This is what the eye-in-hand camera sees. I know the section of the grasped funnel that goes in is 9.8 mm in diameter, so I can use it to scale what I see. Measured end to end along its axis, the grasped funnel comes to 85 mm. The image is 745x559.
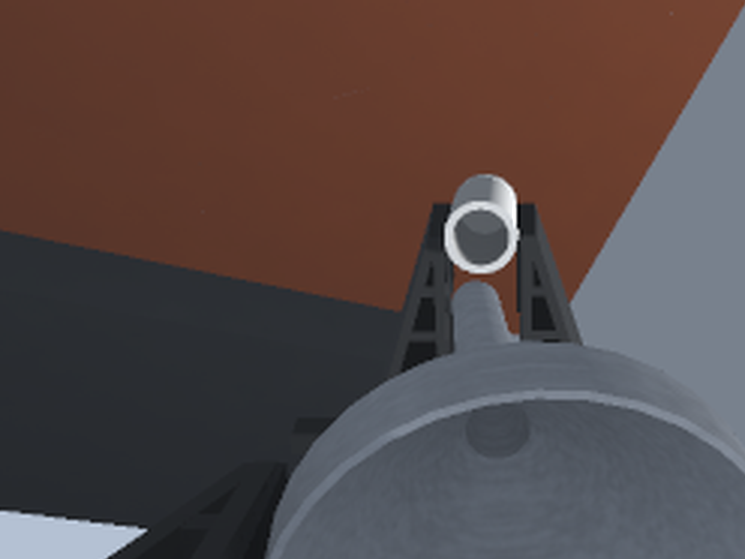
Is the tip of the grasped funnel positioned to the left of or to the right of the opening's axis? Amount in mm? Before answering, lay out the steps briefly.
Leading end at (475, 303), opening at (480, 237)
Gap along the axis ≈ 34.7 mm
Pushed straight in, it lands at (481, 256)
Its miss has a component of 0.3 px to the right
Scale that way ≈ 4.96 px/mm
Offset = 0.3 / 4.96 = 0.1 mm
Answer: 0.1 mm right

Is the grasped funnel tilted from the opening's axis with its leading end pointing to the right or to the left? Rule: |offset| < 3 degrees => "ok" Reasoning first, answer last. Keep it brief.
Leading end at (475, 303)
50 mm back along its center line: (501, 448)
If it were straight, that would be at (462, 415)
The difference has a component of 39.2 px to the right
At about 8.26 px/mm, that's 39.2 / 8.26 = 4.7 mm
Its back end leans asin(4.7 / 50) = 5° that way, so its leading end points to the left
Answer: Left

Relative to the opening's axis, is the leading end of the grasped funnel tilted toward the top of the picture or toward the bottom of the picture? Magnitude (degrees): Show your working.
Leading end at (475, 303)
50 mm back along its center line: (501, 448)
If it were straight, that would be at (462, 415)
The difference has a component of 34.9 px toward the bottom of the picture
At about 7.67 px/mm, that's 34.9 / 7.67 = 4.6 mm
Its back end leans asin(4.6 / 50) = 5° that way, so its leading end points toward the top of the picture
Answer: 5 degrees up

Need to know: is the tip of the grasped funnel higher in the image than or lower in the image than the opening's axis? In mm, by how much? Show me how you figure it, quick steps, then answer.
Leading end at (475, 303), opening at (480, 237)
Gap along the axis ≈ 34.7 mm
Pushed straight in, it lands at (481, 256)
Its miss has a component of 19.2 px toward the bottom of the picture
Scale that way ≈ 4.85 px/mm
Offset = 19.2 / 4.85 = 4.0 mm
Answer: 4.0 mm lower
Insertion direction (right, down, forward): [-0.01, -0.27, 0.96]
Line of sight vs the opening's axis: 12 degrees
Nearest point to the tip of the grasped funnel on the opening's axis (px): (475, 280)
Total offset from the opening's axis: 3.9 mm
